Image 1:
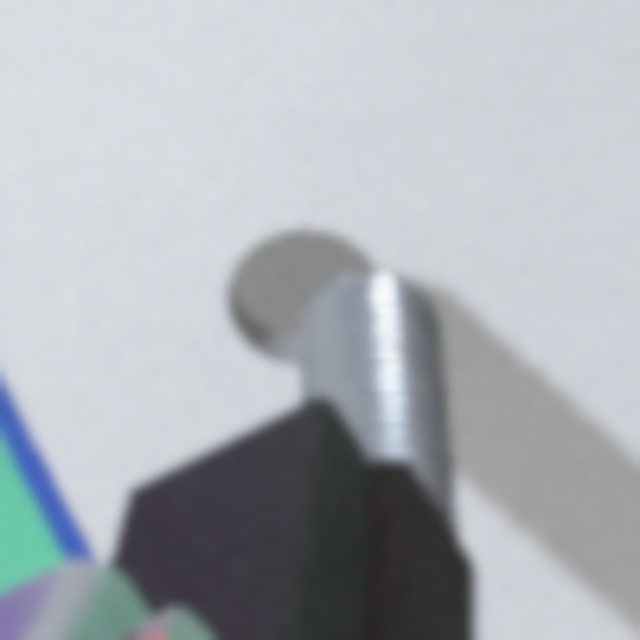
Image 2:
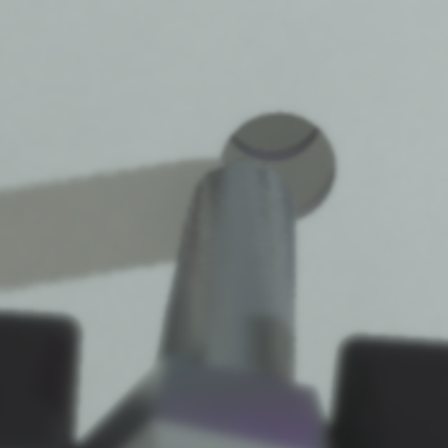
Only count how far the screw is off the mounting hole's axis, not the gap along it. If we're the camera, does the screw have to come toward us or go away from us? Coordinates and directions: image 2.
toward us
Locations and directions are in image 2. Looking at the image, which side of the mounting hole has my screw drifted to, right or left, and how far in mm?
Left, 2.8 mm
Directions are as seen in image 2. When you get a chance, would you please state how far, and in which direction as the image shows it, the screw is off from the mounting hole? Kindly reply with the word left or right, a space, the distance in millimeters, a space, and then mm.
left 2.8 mm
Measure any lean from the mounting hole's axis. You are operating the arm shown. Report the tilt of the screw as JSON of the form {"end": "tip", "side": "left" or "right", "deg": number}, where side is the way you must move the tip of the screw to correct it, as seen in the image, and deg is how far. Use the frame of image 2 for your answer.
{"end": "tip", "side": "left", "deg": 2}
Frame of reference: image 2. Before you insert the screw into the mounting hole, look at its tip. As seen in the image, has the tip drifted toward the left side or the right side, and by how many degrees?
The right side, 2 degrees
